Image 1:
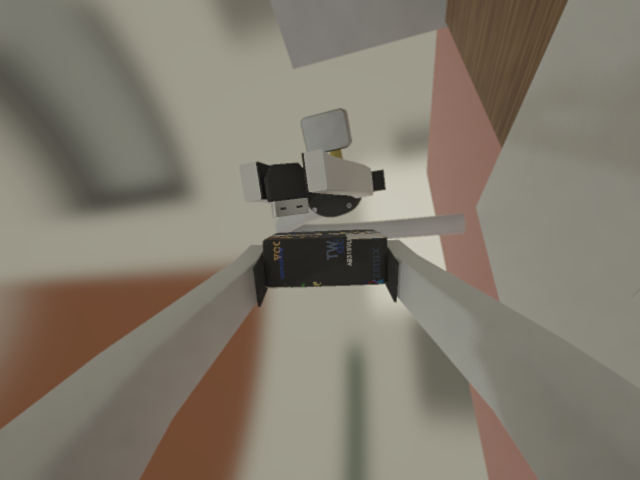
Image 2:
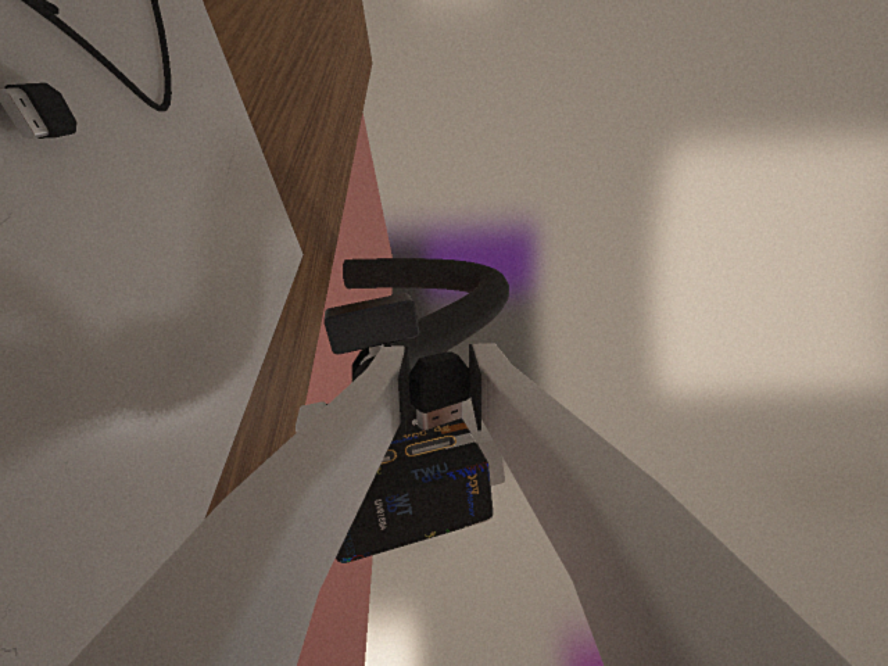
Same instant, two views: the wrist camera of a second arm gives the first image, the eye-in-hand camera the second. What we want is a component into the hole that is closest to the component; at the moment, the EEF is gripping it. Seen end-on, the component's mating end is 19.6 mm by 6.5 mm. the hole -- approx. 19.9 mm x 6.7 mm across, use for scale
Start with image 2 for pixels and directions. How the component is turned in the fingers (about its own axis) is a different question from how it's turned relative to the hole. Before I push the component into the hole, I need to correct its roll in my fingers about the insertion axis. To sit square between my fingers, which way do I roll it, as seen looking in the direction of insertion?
Clockwise
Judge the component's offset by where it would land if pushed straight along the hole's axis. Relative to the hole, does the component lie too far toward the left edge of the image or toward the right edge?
It lies too far toward the right edge.
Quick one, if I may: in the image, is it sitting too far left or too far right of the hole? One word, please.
right
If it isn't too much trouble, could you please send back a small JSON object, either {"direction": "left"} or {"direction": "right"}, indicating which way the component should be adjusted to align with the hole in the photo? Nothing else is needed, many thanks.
{"direction": "left"}
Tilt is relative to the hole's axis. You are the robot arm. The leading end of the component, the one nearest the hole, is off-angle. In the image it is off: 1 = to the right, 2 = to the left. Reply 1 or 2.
2
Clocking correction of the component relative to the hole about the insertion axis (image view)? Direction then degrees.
CW 18 deg
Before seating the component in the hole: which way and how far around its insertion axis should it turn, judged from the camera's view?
clockwise 18°
